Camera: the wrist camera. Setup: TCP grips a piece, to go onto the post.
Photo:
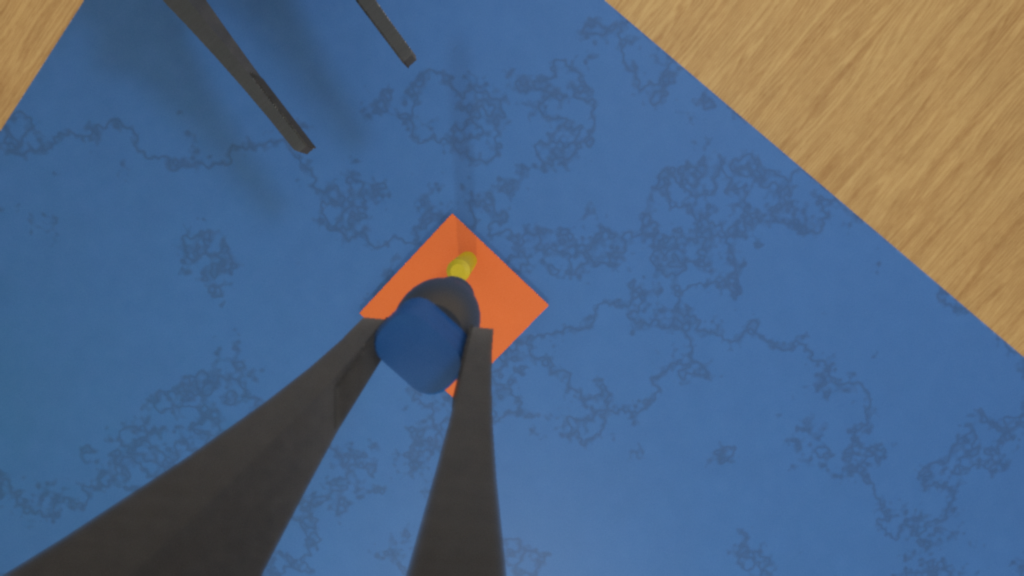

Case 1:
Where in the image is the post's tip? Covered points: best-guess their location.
(457, 271)

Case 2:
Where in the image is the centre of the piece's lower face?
(452, 297)

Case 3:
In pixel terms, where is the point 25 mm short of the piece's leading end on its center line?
(442, 315)

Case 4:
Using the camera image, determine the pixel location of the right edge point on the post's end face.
(465, 271)

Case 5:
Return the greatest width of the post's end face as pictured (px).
15 px

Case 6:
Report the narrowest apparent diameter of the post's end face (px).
14 px

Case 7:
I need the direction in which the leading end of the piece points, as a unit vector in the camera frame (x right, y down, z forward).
[0.01, -0.19, 0.98]

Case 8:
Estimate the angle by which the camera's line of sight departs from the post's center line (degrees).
7.5°

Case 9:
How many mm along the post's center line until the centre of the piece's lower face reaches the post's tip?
Hard to tell from nearly end-on: roughly 31 to 55 mm. A look from the side would help.

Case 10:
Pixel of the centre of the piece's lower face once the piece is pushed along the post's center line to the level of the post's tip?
(463, 281)

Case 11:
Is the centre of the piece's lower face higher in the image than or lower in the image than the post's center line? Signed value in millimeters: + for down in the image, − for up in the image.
4.5

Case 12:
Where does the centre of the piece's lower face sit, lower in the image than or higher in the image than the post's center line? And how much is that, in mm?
lower, 4.5 mm

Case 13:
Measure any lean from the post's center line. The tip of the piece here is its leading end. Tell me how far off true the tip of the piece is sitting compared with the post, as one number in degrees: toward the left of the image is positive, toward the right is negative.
-1.8°

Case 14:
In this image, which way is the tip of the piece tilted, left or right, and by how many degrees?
Right, 1.8 degrees

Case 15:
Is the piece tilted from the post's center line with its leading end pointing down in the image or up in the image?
up

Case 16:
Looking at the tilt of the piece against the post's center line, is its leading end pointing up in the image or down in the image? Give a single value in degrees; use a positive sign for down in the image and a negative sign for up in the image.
-3.6
